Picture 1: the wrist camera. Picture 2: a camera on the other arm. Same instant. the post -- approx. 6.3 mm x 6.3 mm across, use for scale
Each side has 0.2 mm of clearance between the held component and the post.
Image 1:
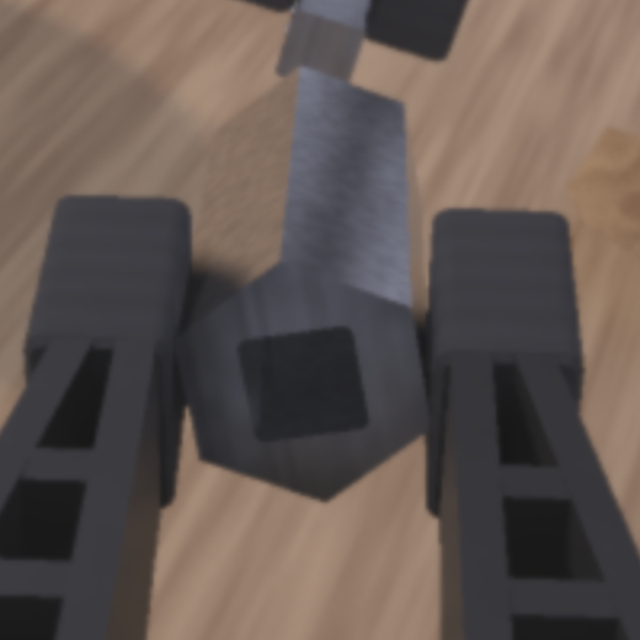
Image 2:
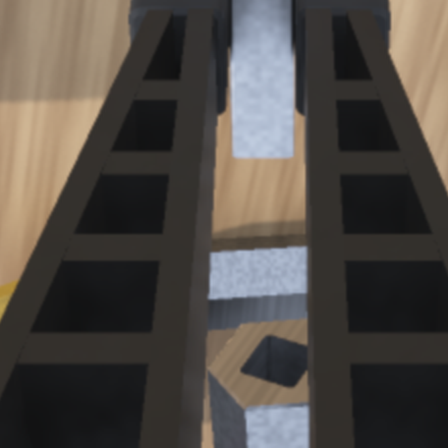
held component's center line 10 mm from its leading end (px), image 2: (284, 433)
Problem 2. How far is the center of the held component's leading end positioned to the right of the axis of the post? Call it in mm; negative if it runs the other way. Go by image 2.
+1.6
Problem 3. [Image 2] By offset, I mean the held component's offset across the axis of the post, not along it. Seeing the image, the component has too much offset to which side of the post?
The right
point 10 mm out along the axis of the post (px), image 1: (308, 100)
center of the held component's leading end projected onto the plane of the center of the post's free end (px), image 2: (279, 155)
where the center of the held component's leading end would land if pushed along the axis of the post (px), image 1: (348, 28)
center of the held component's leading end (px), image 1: (318, 166)
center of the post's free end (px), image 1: (319, 52)
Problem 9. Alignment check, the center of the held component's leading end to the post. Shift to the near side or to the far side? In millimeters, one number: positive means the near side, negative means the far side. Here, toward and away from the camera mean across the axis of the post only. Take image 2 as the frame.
-2.9
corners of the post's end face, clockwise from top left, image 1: (294, 8), (367, 31), (344, 96), (273, 74)
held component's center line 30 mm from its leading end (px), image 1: (305, 359)
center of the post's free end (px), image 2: (263, 138)
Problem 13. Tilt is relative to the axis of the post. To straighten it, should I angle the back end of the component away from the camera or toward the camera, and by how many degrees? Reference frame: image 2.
Away from the camera, 4.0 degrees
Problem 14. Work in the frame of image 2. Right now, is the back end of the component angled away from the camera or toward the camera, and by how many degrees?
Toward the camera, 4.0 degrees
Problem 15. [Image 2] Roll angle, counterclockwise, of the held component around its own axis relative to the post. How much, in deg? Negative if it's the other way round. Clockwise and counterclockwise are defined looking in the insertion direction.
+26.6
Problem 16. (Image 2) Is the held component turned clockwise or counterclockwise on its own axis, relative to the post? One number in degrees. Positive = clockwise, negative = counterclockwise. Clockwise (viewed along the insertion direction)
-26.6
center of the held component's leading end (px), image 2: (279, 360)
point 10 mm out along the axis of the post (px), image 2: (264, 217)
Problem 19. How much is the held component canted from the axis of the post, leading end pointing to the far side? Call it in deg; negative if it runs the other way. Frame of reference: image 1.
+3.8
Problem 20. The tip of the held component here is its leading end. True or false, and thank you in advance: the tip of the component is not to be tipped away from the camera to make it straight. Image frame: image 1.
True
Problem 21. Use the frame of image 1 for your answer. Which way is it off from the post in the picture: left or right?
Right
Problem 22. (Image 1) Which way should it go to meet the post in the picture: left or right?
Left
